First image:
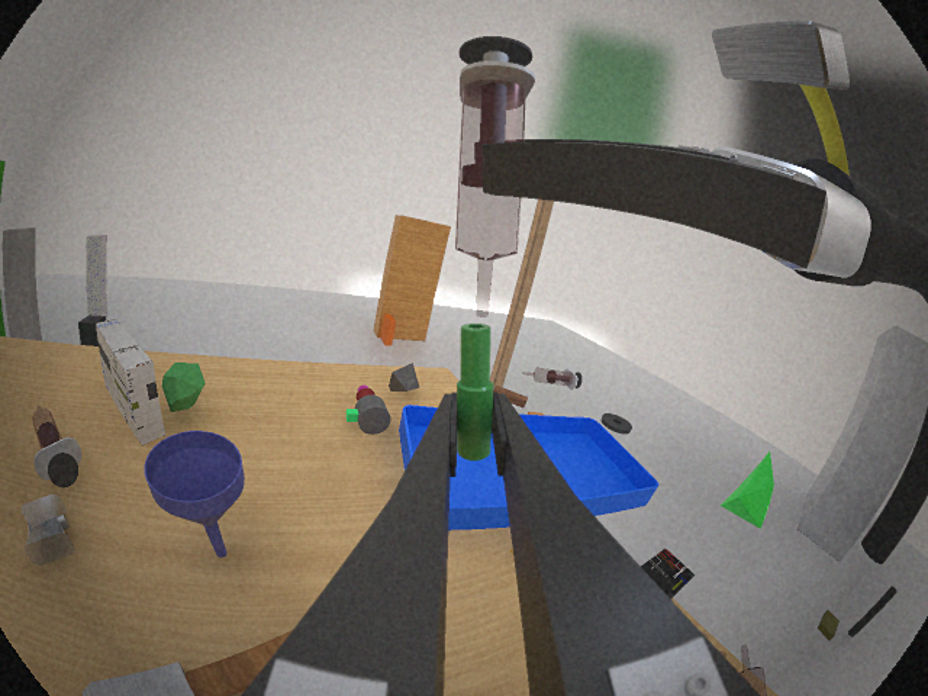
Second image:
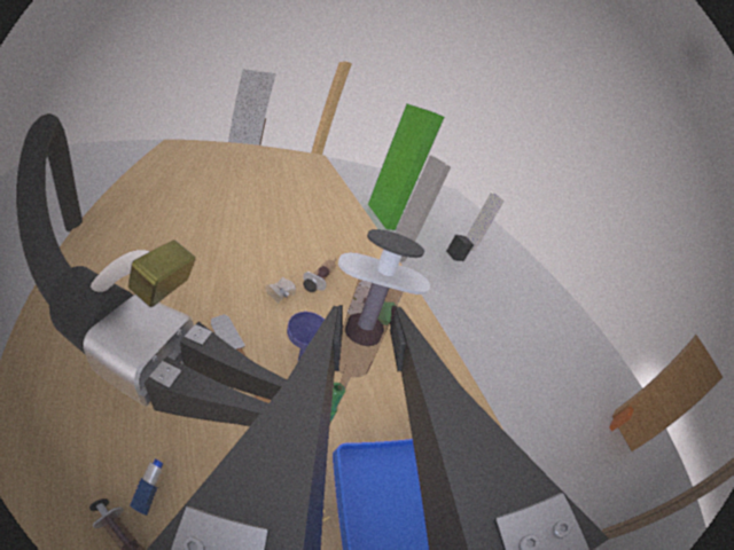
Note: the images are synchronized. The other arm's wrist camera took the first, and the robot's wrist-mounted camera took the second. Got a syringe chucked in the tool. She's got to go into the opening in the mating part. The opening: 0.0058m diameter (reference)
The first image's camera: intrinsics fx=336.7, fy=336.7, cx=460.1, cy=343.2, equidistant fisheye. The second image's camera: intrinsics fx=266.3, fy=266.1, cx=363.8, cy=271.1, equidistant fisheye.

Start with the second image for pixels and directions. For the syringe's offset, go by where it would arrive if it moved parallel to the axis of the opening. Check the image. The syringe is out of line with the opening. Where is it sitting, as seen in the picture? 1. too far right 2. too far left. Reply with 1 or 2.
1

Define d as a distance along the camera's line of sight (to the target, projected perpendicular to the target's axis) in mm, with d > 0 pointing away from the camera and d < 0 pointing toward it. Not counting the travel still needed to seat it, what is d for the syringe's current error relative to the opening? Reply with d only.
-1.8

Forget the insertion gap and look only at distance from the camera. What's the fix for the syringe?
Move it away from the camera.

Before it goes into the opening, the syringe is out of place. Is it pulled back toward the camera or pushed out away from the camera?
Pulled back

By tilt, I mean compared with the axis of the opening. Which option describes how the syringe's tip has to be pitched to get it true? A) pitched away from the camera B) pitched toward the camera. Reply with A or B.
B

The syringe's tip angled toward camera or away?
away

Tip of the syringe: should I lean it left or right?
Left.
